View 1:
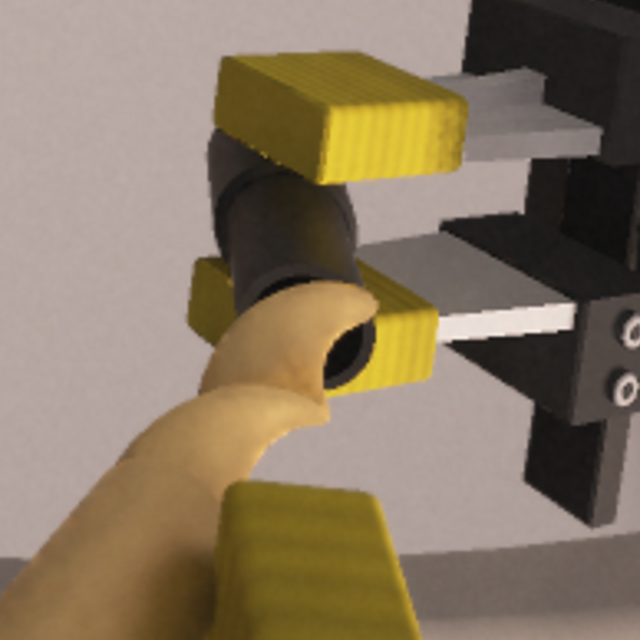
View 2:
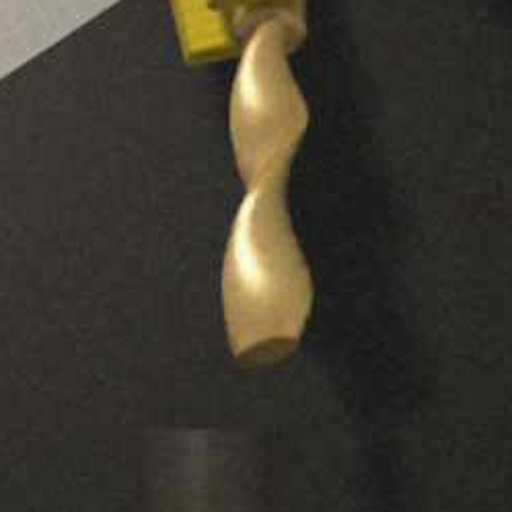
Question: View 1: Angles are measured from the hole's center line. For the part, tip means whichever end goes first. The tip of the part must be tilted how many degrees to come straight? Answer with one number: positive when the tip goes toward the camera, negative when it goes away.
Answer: +11°
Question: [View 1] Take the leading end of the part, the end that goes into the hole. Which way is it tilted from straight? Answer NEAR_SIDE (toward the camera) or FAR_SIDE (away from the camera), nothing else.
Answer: FAR_SIDE
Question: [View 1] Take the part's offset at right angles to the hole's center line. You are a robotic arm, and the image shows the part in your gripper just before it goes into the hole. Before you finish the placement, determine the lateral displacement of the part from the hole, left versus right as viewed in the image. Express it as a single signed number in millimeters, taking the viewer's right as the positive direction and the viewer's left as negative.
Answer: +2 mm
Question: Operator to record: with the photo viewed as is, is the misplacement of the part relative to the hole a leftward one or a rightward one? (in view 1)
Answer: Rightward
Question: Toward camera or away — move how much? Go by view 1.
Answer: 6 mm away from the camera.
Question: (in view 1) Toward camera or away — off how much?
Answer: 6 mm toward the camera.
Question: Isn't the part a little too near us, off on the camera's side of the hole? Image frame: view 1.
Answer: Yes
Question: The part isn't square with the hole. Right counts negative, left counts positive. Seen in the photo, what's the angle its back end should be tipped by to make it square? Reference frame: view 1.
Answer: -17°
